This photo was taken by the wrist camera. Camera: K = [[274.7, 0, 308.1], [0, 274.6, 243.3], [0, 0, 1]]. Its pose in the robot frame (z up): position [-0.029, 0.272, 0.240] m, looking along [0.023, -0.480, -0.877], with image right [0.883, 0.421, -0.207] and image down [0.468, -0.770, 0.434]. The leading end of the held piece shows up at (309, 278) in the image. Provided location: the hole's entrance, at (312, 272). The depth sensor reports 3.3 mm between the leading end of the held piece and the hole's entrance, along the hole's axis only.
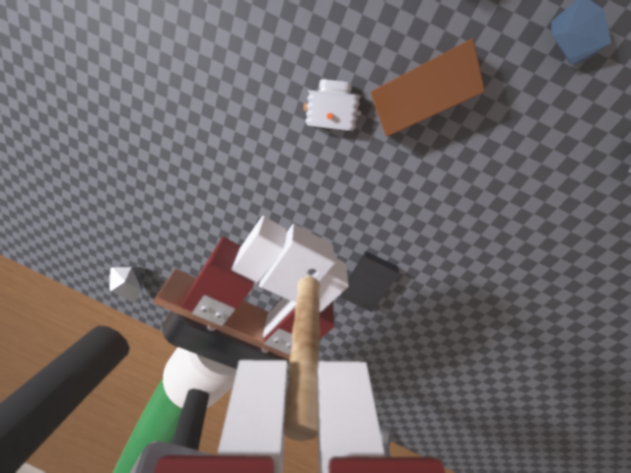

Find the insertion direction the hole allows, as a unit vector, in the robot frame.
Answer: [-0.23, 0.00, -0.97]

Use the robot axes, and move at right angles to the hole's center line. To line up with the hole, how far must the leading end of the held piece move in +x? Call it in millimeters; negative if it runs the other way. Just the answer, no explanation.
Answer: 0.9

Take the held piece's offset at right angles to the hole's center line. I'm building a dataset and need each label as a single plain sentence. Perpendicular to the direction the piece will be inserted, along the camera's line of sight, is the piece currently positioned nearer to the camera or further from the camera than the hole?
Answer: It is positioned further from the camera.

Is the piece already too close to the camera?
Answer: No

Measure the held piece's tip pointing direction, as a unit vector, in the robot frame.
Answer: [-0.19, 0.02, -0.98]

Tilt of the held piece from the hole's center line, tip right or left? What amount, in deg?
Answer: right, 2°

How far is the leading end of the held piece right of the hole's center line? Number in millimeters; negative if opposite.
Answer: -1.4

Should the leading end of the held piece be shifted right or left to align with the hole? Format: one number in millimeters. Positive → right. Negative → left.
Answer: 1.4

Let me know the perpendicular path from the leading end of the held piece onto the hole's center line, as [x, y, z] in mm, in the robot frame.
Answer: [0.9, 1.4, -0.2]

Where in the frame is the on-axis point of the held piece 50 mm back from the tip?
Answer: (303, 385)

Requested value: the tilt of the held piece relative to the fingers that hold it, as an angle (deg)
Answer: 2°

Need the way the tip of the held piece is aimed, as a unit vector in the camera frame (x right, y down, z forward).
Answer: [0.04, -0.53, 0.85]

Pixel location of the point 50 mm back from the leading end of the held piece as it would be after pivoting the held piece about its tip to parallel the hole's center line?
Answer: (310, 385)

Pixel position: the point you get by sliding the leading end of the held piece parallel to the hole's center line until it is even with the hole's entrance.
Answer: (309, 274)

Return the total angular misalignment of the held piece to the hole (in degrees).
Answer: 2°
